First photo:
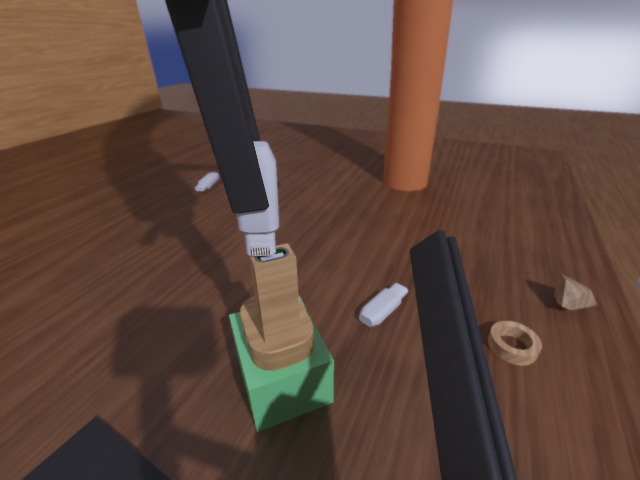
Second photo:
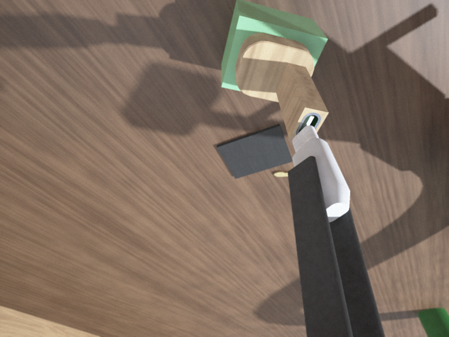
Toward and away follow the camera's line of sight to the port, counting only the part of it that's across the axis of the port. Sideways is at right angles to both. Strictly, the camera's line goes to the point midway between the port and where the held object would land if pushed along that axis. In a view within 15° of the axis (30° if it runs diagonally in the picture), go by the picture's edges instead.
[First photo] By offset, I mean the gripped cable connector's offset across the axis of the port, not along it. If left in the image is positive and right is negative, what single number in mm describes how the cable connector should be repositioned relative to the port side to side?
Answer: -4 mm
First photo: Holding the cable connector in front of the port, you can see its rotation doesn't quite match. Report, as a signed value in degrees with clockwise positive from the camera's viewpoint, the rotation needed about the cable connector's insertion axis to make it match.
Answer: -20 degrees
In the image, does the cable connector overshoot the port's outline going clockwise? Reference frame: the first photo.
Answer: Yes.
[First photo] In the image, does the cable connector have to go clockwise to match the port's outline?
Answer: No.
